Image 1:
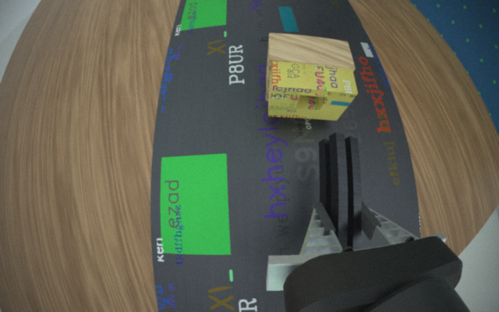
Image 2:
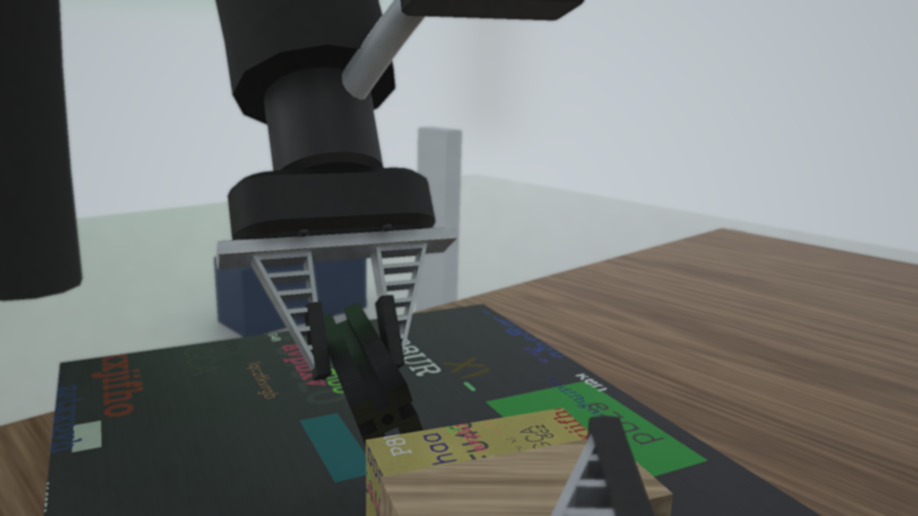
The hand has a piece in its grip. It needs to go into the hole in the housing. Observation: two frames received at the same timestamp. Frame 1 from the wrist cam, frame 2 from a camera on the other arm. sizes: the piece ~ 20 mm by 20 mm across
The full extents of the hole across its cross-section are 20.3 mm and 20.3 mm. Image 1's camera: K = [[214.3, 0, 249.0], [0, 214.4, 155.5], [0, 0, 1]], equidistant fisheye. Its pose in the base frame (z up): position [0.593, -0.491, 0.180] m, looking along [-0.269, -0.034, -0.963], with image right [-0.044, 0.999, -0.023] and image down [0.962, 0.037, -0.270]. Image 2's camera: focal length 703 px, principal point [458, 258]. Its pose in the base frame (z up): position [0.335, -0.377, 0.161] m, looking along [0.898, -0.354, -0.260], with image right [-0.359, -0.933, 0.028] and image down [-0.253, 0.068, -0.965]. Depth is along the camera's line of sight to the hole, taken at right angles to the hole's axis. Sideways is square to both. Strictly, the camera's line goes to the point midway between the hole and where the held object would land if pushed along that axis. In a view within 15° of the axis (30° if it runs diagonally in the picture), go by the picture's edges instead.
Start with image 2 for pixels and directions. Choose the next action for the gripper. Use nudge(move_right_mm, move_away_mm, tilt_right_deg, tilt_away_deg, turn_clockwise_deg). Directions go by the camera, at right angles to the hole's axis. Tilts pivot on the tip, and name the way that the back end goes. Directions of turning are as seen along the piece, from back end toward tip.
nudge(12.8, 12.3, -2, 1, -18)

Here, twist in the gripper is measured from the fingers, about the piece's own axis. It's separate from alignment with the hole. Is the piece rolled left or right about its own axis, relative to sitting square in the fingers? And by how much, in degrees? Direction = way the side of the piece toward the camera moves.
Left, 18°
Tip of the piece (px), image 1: [337, 140]
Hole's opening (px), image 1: [310, 103]
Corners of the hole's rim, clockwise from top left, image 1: [299, 95], [327, 97], [319, 110], [295, 108]
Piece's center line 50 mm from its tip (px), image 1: [340, 212]
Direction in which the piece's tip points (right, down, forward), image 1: [0.07, -0.95, 0.30]
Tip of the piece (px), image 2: [387, 419]
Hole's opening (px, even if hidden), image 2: [468, 469]
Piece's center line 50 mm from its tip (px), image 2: [357, 357]
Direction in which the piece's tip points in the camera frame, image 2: [0.33, 0.29, -0.90]
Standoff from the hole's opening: 0.0305 m
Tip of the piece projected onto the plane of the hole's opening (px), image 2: [415, 466]
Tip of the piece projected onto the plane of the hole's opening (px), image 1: [333, 102]
